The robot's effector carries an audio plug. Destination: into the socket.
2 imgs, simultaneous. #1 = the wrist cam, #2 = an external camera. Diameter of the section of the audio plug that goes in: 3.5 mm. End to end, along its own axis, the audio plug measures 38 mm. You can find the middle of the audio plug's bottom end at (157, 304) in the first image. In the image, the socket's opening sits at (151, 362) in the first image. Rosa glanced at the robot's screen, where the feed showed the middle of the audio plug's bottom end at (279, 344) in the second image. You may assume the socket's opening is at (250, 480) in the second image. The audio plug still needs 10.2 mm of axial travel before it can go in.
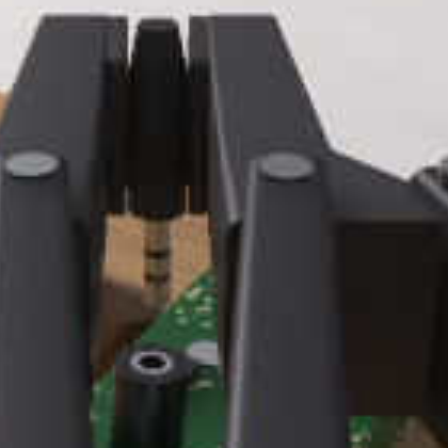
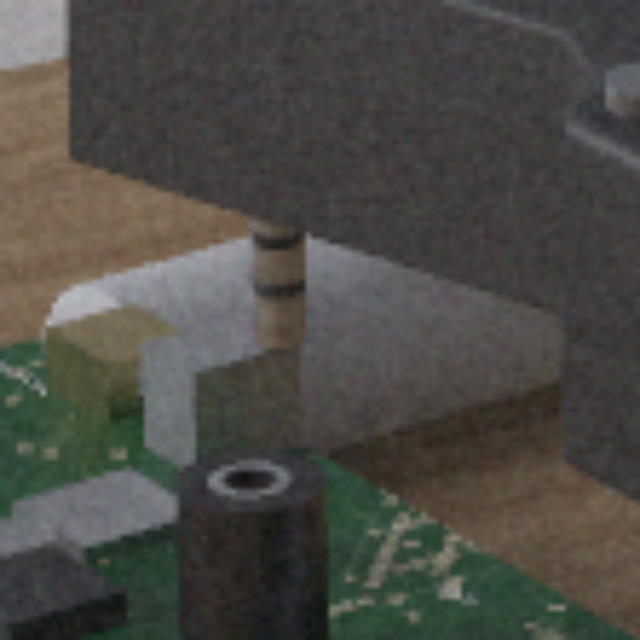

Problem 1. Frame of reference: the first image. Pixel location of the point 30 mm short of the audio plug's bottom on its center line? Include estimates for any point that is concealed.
(157, 88)
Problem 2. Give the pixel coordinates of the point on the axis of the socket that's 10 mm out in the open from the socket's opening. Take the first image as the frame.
(156, 295)
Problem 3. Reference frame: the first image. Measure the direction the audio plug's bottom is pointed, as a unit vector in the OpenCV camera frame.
[0.02, 0.93, 0.37]
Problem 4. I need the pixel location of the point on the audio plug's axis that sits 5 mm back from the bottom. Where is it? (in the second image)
(278, 275)
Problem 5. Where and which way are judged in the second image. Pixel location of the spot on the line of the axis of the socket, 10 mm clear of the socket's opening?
(245, 339)
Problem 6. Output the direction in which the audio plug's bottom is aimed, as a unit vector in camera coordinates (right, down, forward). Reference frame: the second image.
[0.00, 0.89, 0.45]
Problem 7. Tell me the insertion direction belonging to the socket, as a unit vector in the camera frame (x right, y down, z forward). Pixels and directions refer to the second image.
[0.02, 0.93, 0.37]
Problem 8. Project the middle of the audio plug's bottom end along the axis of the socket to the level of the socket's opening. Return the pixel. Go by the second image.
(284, 487)
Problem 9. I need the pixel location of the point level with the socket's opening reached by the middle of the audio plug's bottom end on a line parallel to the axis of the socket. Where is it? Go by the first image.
(152, 373)
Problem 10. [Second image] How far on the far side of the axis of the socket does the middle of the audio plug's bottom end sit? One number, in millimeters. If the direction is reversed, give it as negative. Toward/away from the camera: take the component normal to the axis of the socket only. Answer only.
-1.4
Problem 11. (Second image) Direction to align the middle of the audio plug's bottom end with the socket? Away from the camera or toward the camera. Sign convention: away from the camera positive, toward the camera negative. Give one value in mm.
+1.4
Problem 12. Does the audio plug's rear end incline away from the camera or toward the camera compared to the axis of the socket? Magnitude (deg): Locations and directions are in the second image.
Toward, 5 deg
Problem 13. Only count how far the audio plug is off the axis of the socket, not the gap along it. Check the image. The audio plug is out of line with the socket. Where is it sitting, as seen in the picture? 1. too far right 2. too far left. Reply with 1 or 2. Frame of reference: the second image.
1
